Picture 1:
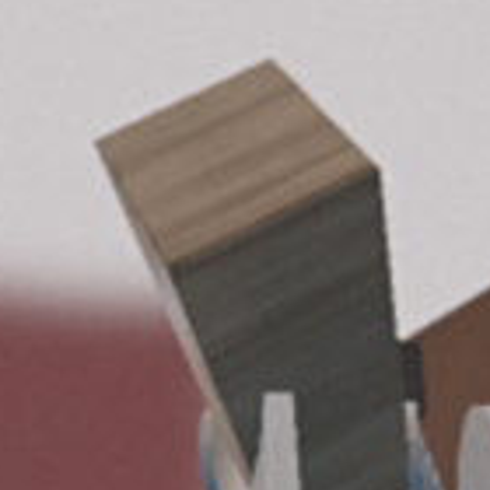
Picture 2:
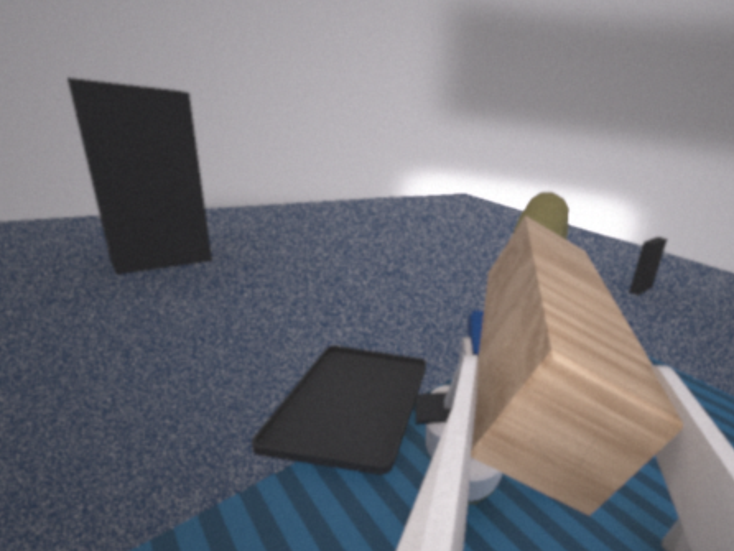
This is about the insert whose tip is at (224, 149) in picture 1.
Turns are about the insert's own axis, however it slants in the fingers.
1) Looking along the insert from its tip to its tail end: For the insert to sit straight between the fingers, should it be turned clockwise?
yes
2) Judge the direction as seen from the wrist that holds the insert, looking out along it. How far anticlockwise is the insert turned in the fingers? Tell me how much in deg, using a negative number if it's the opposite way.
-29.2
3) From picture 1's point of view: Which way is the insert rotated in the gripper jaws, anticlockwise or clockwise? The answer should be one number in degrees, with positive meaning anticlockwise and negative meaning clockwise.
29.2
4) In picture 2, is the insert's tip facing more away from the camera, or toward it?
away
